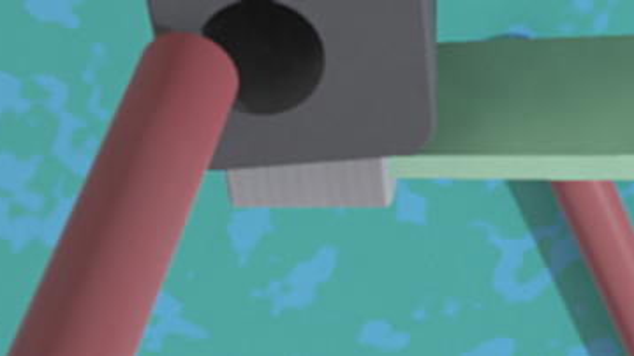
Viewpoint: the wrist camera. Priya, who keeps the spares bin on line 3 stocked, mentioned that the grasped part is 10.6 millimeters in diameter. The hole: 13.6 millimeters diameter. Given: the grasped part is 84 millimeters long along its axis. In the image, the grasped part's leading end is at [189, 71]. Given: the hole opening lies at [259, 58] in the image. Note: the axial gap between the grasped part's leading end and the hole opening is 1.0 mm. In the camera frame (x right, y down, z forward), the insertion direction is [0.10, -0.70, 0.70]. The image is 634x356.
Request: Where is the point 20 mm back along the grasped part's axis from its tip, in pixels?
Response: [136, 199]
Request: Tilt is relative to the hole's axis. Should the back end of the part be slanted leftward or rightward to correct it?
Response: It should be slanted rightward.
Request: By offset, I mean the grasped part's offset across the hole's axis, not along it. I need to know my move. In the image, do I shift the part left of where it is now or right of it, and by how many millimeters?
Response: Right of it, 7 mm
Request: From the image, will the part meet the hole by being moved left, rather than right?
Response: No
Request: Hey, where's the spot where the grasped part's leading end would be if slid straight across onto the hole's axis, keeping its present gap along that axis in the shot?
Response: [258, 64]
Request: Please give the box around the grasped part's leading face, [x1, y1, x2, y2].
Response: [147, 33, 232, 106]
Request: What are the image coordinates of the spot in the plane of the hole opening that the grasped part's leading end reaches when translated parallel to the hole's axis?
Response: [190, 65]
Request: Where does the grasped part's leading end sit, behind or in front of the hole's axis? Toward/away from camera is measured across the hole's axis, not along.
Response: Behind
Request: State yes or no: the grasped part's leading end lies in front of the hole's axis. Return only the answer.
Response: No
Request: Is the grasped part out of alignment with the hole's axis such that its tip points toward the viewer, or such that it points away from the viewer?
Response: Toward
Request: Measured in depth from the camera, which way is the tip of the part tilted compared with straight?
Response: Toward the camera
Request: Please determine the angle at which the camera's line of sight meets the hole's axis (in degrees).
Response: 31
